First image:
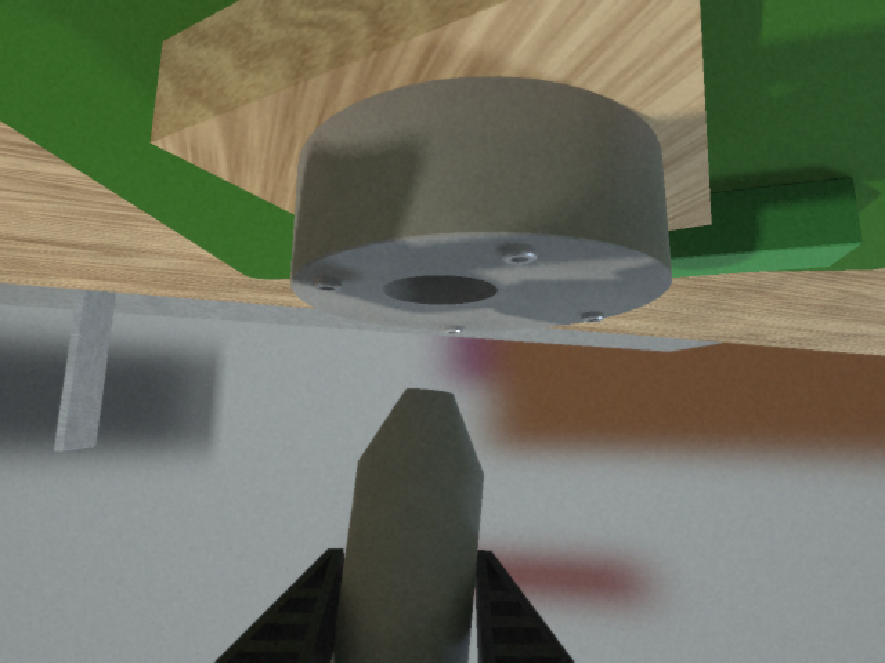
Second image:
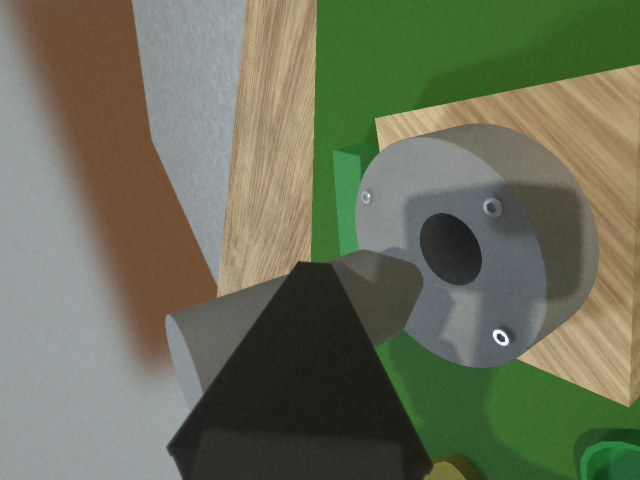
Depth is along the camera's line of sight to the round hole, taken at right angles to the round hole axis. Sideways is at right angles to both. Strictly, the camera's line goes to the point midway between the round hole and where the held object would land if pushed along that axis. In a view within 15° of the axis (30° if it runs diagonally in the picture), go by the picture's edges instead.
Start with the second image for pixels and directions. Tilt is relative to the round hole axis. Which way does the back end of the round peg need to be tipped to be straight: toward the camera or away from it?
The back end needs to be tipped away from the camera.
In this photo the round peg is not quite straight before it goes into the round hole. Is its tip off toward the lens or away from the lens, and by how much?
Away from the lens, 5.6°
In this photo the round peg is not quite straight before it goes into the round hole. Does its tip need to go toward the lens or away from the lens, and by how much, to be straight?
Toward the lens, 5.6°
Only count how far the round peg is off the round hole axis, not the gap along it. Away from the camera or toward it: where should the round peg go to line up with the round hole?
Away from it
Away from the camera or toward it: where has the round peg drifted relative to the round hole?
Toward it
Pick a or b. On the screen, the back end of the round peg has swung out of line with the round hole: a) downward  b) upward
b
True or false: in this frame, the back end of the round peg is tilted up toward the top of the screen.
True
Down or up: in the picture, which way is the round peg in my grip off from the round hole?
down
